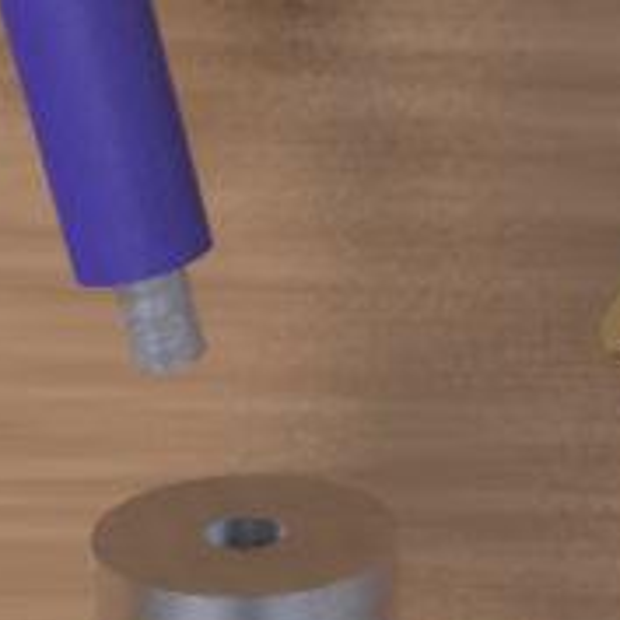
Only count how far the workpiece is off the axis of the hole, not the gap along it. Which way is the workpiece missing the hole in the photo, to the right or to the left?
It's missing it to the left.
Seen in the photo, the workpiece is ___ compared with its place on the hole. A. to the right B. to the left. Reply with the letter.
B
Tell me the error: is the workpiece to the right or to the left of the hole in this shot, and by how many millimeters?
To the left, 3.4 millimeters
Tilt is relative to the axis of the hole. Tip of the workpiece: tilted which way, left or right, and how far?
12° to the right
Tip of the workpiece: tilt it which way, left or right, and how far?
12° to the left
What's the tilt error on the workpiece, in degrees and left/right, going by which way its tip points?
12° right
